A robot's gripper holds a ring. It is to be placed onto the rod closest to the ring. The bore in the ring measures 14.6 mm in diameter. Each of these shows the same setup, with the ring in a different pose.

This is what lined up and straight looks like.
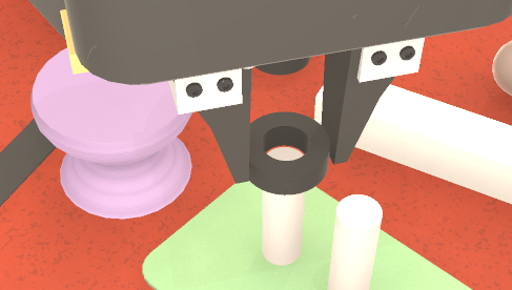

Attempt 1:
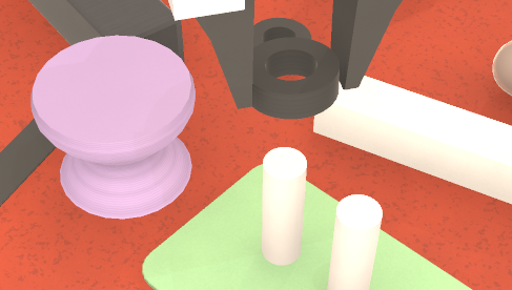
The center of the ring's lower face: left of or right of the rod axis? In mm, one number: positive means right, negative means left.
1
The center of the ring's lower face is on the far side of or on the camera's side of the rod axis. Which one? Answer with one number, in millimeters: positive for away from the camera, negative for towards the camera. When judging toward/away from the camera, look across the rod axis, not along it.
2
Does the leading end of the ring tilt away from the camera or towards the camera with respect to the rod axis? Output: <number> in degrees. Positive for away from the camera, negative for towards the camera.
-5
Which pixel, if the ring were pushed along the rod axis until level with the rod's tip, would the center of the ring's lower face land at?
(288, 159)

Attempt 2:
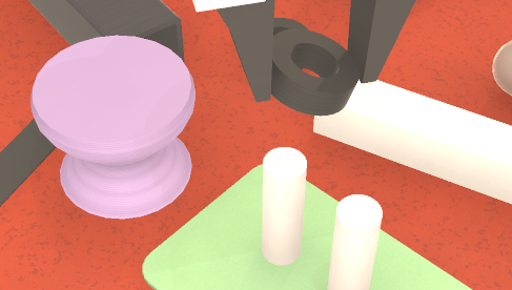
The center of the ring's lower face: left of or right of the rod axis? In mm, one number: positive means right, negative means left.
5
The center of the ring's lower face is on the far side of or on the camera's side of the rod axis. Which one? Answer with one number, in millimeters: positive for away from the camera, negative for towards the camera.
4
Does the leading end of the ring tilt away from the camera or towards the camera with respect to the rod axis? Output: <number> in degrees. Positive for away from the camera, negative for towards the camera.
-5
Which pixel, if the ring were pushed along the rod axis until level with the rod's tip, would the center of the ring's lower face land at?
(300, 154)
